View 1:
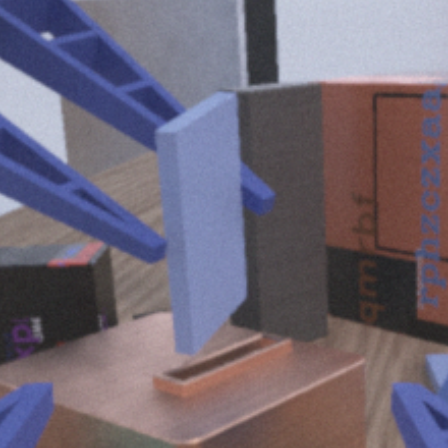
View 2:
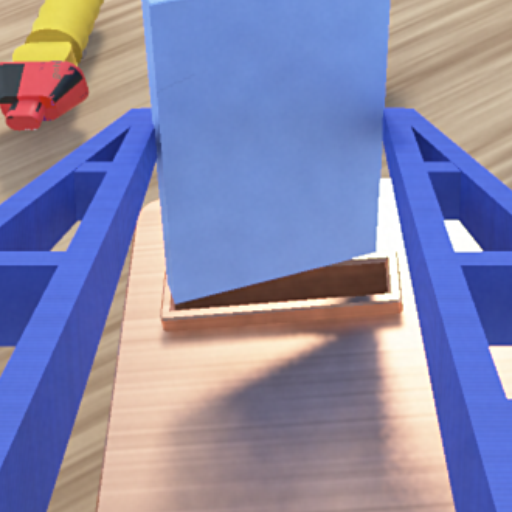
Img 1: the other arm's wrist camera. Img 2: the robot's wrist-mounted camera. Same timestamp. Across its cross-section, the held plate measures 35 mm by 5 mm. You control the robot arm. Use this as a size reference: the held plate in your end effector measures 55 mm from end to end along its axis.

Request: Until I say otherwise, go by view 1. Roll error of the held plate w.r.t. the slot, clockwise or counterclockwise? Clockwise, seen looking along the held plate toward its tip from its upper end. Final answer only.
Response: Counterclockwise
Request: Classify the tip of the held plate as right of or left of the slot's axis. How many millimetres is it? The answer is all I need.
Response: 2.4 mm left
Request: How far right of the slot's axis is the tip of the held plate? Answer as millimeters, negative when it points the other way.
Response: -2.4
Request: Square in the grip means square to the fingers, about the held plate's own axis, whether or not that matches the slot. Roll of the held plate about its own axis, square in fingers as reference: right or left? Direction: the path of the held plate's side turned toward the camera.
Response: Right
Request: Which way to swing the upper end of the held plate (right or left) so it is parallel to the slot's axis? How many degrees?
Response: 0 degrees
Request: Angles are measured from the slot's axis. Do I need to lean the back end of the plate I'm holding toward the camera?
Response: No.
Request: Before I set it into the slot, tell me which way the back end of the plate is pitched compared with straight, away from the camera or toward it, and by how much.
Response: Toward the camera by 9°
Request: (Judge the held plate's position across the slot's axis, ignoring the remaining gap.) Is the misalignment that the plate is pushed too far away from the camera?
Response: Yes
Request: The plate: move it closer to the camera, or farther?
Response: Closer
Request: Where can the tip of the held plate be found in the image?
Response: [213, 323]
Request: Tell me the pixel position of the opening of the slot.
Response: [224, 355]
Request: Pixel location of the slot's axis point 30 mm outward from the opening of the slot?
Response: [217, 242]
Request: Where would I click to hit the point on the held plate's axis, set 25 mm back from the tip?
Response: [206, 233]
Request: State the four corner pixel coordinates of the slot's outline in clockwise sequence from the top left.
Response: [164, 374], [261, 335], [280, 339], [183, 379]
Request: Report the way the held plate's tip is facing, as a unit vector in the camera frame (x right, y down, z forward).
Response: [0.05, 0.87, 0.49]
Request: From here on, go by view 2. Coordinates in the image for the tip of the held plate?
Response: [273, 268]
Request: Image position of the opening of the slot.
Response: [280, 283]
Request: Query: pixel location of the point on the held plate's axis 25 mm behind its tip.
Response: [271, 148]
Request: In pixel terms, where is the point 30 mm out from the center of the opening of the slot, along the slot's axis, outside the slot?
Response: [255, 160]
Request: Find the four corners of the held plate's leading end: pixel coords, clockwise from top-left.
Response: [167, 284], [365, 234], [376, 253], [175, 304]
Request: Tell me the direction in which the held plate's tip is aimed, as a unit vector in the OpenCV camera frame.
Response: [0.00, 0.83, 0.56]
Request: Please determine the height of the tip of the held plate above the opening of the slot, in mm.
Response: 8.2
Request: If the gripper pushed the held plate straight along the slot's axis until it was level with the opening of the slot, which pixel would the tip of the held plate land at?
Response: [279, 299]
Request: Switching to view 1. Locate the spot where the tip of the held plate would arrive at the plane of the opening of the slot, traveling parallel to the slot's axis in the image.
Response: [215, 353]
